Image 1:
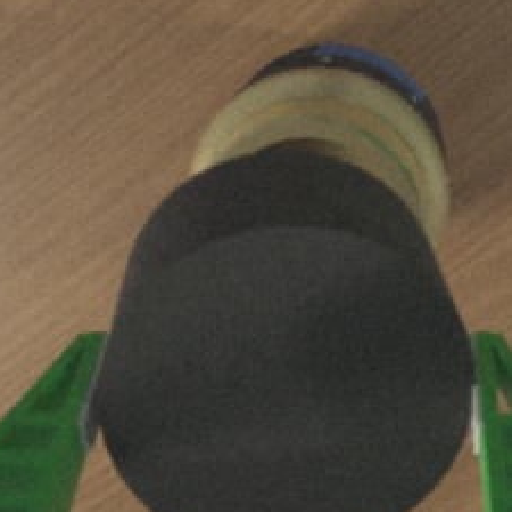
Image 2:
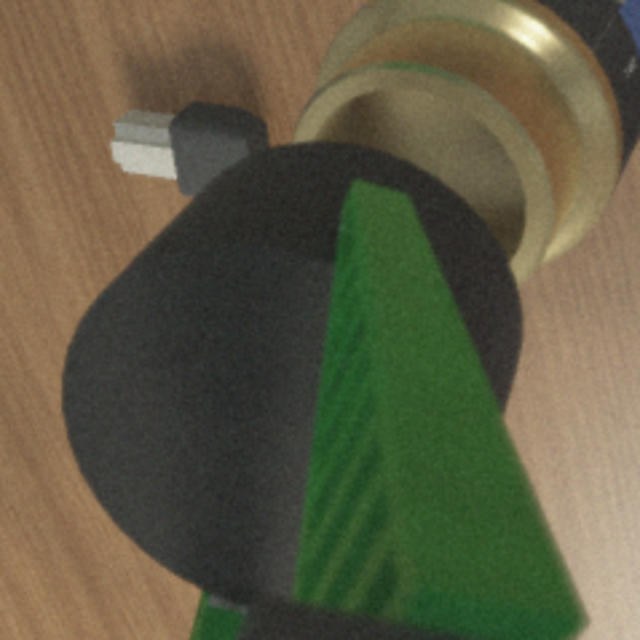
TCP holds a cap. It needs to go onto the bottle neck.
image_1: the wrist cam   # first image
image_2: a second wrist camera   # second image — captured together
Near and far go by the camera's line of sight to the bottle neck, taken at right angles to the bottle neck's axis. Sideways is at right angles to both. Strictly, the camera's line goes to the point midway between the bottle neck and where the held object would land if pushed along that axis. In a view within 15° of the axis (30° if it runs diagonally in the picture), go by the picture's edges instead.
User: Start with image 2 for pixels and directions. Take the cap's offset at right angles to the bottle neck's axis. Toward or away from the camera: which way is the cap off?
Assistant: Away from the camera

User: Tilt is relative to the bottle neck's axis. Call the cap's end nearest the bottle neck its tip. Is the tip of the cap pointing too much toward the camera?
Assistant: No

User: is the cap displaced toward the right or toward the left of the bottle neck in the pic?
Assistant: toward the right

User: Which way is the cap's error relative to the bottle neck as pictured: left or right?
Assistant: Right

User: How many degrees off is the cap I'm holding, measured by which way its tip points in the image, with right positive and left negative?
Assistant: -4°
